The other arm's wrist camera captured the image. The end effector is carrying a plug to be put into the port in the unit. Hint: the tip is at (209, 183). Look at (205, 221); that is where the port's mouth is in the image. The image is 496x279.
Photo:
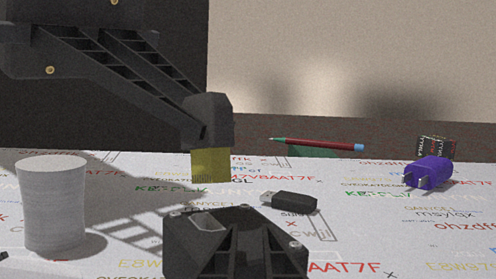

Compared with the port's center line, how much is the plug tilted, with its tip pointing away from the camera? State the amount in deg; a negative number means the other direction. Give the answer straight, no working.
-16
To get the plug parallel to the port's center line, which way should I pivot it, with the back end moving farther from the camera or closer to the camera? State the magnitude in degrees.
closer, 16°
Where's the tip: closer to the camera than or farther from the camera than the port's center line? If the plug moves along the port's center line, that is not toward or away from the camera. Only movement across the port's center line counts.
farther
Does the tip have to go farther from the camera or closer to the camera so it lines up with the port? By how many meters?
closer, 0.004 m
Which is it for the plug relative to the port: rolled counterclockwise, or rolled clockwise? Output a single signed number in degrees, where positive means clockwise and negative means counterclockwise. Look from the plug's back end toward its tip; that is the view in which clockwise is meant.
-20
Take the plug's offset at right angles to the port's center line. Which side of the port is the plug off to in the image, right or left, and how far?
Right, 1 mm
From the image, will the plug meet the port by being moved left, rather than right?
Yes
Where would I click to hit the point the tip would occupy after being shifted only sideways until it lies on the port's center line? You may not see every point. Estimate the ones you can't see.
(206, 185)
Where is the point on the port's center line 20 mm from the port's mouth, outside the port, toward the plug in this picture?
(206, 177)
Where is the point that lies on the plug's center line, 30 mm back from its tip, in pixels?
(205, 114)
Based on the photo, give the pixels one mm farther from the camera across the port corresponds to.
0.9
